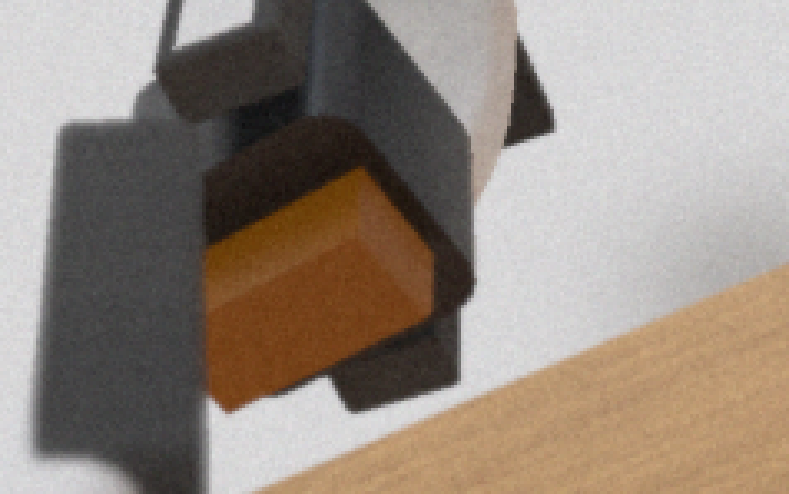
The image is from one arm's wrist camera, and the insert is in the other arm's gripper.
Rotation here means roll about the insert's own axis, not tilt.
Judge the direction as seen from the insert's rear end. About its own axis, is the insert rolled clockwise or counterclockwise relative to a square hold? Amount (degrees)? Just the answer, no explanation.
11 degrees clockwise
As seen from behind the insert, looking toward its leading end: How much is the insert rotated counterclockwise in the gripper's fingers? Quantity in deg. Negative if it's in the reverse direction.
-11
